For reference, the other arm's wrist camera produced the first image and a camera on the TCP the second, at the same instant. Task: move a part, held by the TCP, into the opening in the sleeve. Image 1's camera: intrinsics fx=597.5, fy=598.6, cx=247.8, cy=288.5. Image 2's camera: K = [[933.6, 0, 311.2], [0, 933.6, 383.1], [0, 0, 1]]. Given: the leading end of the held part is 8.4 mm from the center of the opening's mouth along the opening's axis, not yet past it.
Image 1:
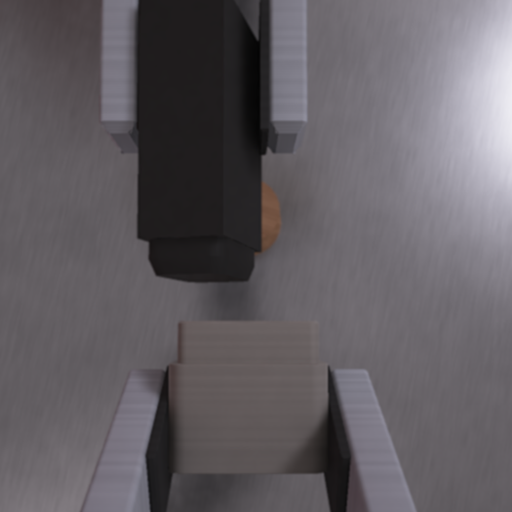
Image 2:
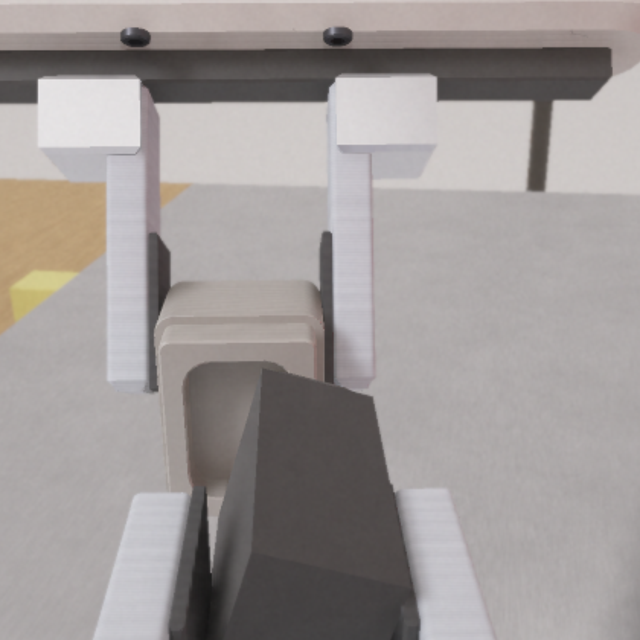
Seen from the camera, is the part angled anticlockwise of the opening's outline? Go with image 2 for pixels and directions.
No
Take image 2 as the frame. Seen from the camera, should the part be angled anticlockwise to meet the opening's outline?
Yes
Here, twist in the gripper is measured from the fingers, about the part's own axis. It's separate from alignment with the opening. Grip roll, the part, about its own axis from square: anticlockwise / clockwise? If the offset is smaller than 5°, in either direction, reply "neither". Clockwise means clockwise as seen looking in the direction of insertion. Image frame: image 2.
clockwise
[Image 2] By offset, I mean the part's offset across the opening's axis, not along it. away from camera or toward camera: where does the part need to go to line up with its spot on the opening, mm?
away from camera, 3.9 mm
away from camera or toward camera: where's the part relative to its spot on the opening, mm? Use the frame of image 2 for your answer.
toward camera, 3.9 mm
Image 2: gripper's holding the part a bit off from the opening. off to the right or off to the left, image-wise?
to the right
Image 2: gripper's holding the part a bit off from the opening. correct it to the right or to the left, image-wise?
to the left
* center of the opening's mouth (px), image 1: (248, 321)
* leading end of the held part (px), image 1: (204, 278)
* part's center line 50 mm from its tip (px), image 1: (205, 30)
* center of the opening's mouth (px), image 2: (240, 432)
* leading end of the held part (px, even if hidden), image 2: (293, 437)
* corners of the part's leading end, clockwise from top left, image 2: (267, 368), (355, 391), (317, 501), (233, 482)
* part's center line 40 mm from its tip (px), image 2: (295, 599)
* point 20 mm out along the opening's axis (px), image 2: (234, 496)
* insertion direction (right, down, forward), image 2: [-0.03, -0.41, 0.91]
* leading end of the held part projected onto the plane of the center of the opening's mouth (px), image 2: (292, 413)
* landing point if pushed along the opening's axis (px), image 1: (204, 321)
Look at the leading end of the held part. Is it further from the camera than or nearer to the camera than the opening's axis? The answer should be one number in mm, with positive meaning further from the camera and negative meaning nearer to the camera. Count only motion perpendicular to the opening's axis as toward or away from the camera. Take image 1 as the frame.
-3.1
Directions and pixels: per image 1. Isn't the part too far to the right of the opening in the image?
No
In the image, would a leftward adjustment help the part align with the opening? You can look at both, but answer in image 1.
No
